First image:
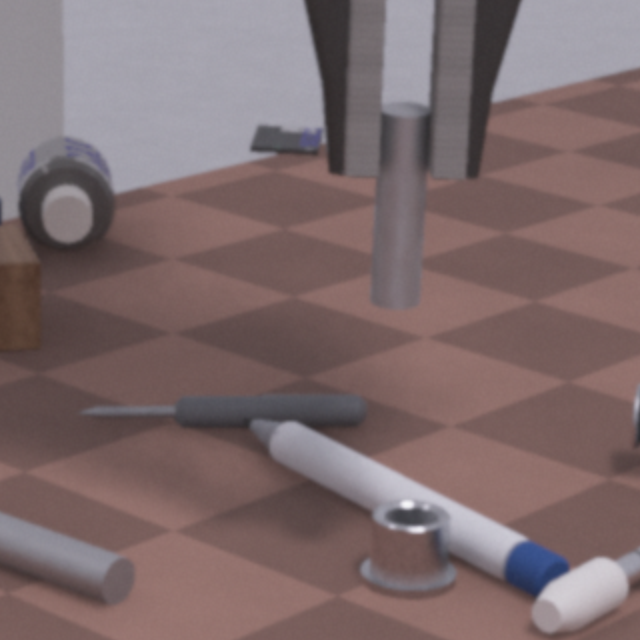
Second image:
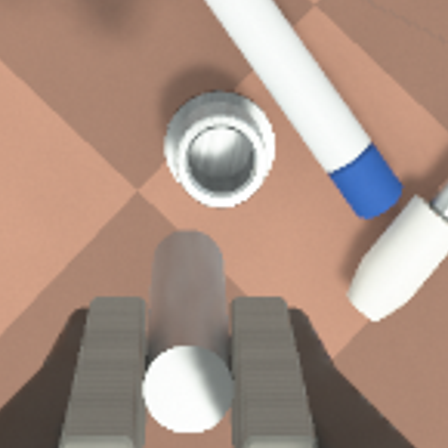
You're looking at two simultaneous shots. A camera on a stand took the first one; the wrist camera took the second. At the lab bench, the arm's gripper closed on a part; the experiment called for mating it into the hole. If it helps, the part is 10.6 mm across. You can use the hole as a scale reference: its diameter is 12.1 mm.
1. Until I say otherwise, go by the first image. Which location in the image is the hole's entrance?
(411, 514)

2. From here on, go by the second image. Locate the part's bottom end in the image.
(187, 264)

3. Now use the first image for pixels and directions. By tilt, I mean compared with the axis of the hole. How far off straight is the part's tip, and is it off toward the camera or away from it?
3°, away from the camera

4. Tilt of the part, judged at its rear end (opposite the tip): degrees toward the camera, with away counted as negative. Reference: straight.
3°

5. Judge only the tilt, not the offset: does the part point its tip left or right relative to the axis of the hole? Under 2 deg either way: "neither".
neither

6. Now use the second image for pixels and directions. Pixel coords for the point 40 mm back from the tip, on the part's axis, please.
(188, 382)

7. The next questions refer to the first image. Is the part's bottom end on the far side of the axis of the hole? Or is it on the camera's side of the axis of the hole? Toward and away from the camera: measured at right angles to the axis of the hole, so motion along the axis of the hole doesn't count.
camera's side

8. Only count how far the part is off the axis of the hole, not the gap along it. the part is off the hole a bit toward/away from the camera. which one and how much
toward, 4 mm

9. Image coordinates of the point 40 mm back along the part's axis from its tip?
(404, 118)

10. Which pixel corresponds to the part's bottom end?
(394, 300)

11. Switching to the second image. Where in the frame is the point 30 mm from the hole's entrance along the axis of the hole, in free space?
(225, 202)

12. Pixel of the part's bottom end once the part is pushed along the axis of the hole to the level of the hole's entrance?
(188, 183)

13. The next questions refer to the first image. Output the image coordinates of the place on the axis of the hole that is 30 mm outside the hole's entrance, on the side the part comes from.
(418, 385)

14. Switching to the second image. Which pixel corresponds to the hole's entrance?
(221, 161)

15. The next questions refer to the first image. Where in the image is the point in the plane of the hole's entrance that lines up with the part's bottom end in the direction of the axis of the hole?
(384, 520)

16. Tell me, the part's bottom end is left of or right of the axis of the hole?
left
